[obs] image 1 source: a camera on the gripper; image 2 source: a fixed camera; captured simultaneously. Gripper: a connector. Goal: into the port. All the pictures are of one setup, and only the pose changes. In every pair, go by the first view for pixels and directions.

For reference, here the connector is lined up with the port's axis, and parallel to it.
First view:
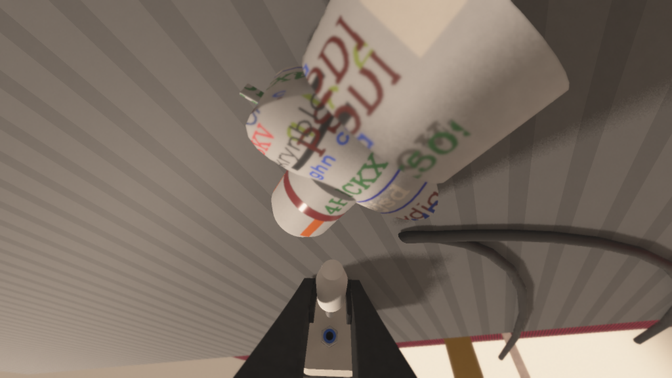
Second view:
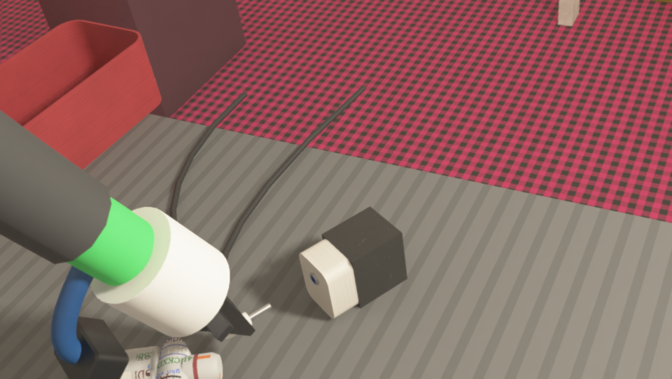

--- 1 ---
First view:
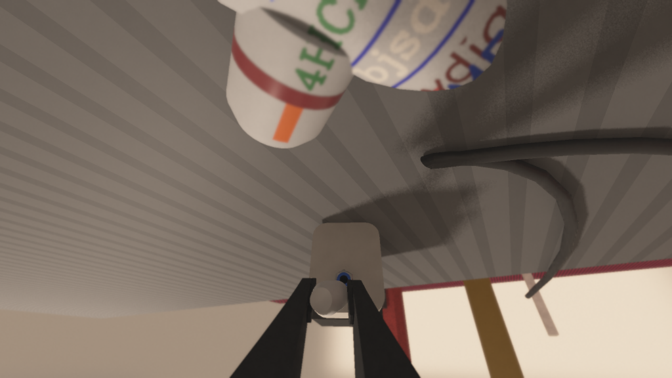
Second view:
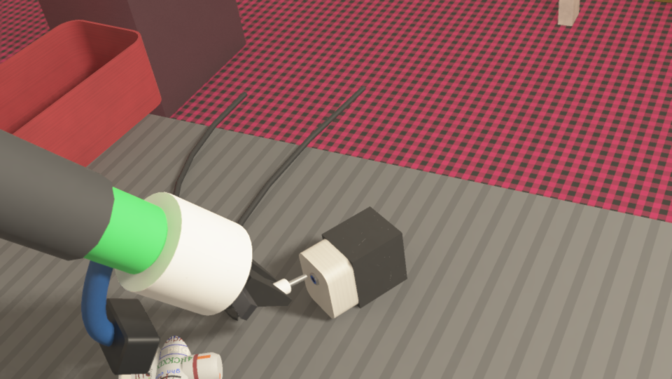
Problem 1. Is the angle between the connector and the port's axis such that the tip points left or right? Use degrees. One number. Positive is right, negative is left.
8
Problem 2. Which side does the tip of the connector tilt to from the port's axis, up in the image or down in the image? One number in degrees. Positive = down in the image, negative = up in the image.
-14
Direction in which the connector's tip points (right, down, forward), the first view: [0.20, 0.36, 0.91]

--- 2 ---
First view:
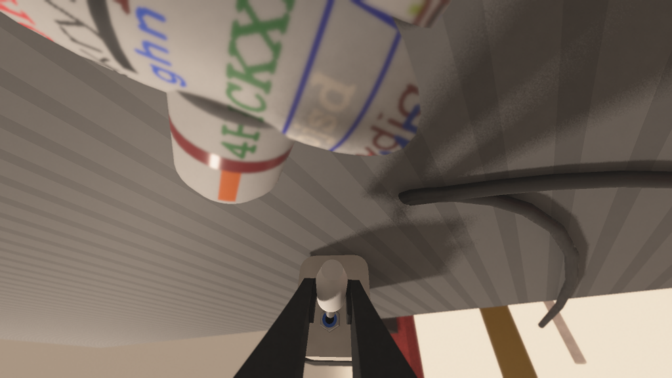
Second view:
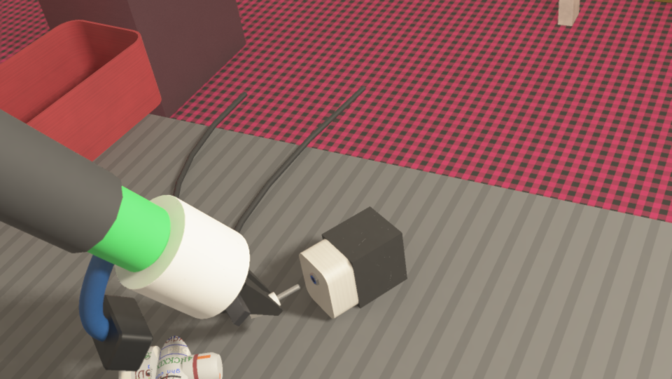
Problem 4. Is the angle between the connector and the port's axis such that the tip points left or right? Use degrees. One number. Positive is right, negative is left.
-8
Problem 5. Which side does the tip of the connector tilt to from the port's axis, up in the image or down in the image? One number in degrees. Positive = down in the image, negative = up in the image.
6
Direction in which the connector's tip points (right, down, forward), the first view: [-0.03, 0.72, 0.69]

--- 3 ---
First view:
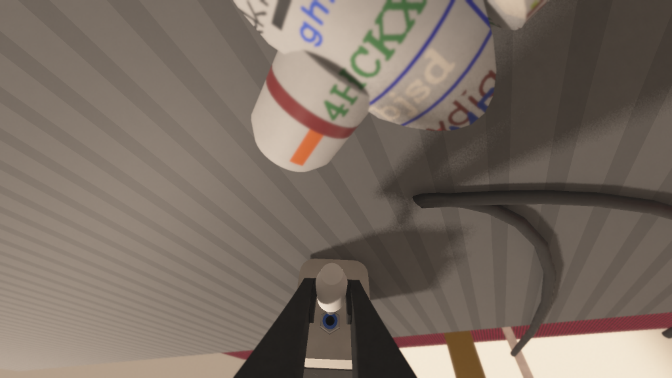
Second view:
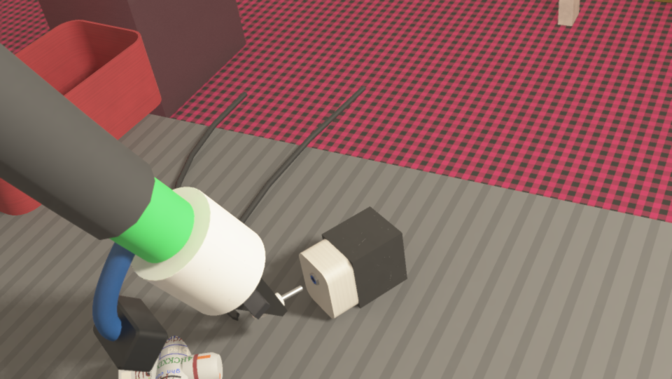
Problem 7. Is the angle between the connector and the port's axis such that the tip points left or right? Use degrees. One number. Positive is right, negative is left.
0
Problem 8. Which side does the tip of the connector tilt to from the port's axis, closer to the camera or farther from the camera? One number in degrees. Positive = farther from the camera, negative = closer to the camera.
3
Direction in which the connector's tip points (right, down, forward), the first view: [-0.02, 0.68, 0.74]

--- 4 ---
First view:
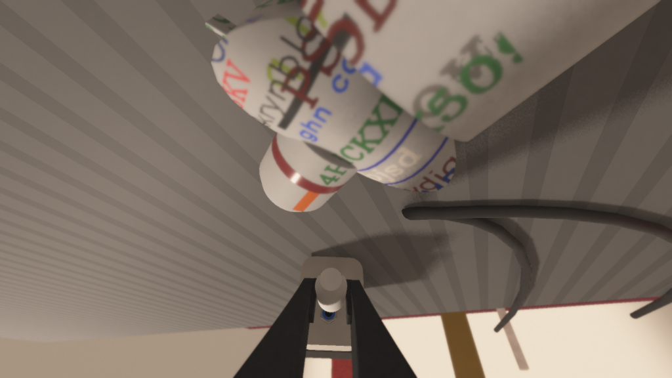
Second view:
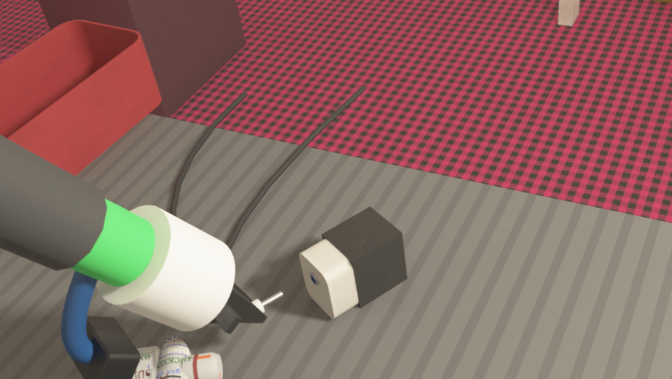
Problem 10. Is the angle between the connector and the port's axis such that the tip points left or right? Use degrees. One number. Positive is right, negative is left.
1
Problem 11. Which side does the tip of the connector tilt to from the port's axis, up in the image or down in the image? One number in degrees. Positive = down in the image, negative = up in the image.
-3
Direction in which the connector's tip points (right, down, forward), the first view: [-0.01, 0.62, 0.79]
